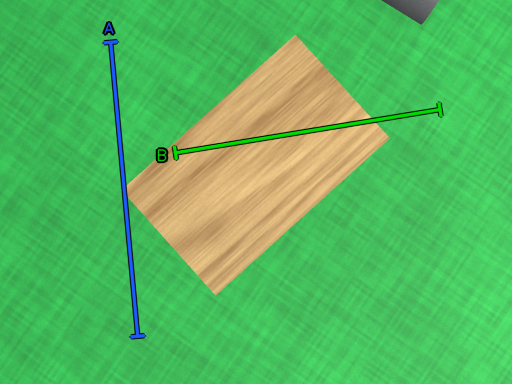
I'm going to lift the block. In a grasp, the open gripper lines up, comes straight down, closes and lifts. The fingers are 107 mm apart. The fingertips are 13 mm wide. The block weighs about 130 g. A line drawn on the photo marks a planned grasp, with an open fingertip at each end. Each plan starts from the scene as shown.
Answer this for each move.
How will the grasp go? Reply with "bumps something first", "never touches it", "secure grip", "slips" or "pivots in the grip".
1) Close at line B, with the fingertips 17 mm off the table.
bumps something first
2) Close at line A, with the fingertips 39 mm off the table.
slips
